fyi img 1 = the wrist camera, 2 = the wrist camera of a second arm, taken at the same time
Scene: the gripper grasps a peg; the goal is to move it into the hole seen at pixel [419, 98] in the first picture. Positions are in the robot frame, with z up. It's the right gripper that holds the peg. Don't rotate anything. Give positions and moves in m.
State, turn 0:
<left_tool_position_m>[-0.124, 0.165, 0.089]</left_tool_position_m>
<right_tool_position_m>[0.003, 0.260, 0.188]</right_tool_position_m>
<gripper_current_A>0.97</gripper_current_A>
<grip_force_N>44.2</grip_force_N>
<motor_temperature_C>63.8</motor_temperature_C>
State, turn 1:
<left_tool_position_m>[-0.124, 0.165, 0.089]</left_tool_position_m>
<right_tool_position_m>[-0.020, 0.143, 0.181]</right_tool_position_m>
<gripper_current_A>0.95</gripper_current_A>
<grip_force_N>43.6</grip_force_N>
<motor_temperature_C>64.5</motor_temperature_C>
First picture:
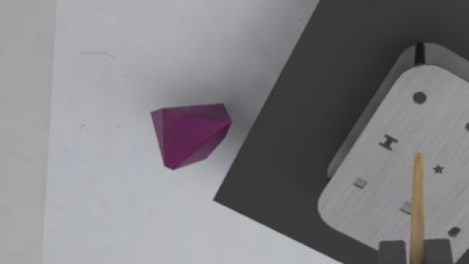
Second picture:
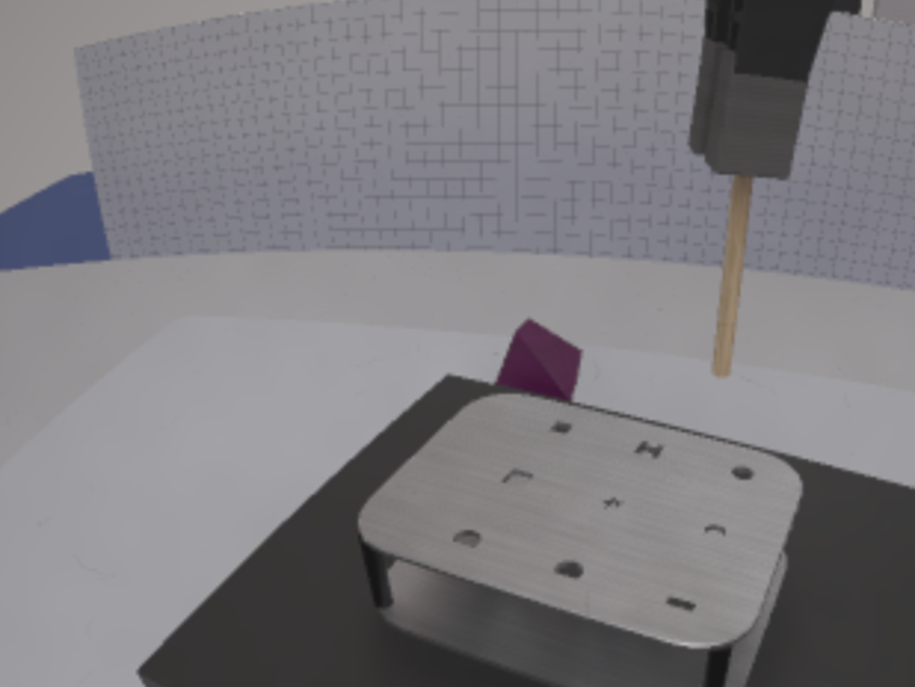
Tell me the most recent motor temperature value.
64.5 C
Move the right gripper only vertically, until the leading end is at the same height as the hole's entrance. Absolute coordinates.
[-0.020, 0.143, 0.152]
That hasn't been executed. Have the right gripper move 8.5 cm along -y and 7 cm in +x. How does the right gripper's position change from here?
[0.070, -0.085, 0.000]
